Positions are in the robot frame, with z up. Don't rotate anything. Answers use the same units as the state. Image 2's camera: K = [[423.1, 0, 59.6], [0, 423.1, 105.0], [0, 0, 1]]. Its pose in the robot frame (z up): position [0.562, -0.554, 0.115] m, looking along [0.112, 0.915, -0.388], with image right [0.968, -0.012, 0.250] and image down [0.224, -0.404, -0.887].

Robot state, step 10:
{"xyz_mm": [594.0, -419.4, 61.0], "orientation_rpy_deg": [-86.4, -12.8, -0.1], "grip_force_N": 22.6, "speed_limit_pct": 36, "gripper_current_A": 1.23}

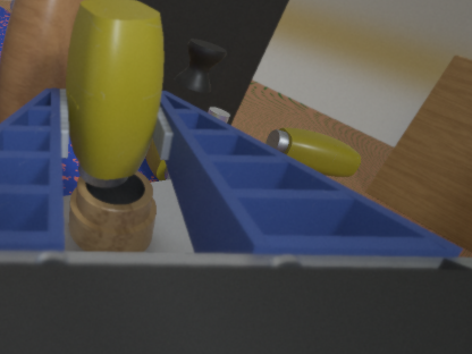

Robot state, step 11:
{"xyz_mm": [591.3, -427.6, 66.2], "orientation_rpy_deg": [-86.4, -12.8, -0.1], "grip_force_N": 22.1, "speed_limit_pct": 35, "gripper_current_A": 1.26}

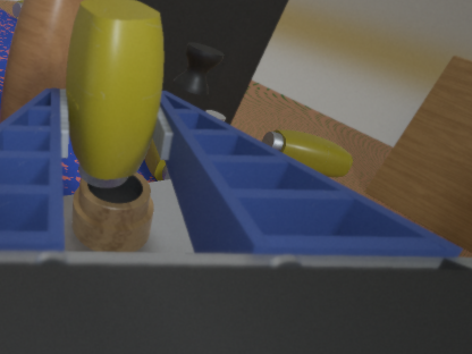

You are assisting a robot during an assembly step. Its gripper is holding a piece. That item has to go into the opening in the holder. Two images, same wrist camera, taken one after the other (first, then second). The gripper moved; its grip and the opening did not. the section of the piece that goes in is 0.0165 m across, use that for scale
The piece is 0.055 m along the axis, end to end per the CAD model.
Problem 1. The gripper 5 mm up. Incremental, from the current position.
[0.0, 0.0, 5.0]
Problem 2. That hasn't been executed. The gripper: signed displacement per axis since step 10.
[-2.7, -8.2, 5.2]
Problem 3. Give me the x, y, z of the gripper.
[591.3, -427.6, 66.2]
